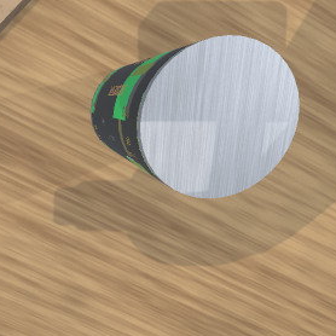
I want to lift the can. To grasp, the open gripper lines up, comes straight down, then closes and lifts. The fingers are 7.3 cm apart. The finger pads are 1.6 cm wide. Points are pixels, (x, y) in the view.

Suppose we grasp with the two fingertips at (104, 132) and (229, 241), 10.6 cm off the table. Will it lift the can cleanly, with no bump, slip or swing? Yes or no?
No
